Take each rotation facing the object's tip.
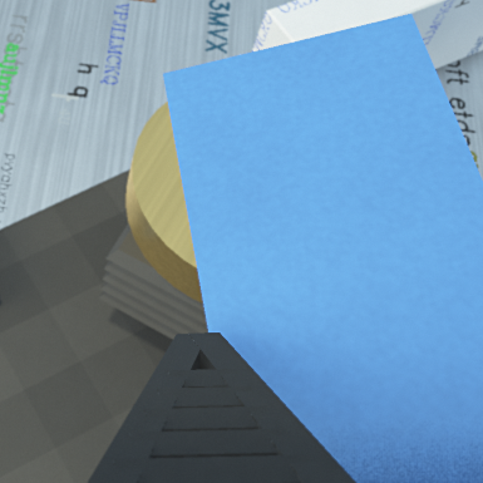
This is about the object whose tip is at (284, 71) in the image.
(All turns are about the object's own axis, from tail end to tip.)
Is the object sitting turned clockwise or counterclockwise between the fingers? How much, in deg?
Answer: clockwise, 18°
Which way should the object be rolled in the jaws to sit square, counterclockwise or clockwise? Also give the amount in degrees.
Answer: counterclockwise, 18°
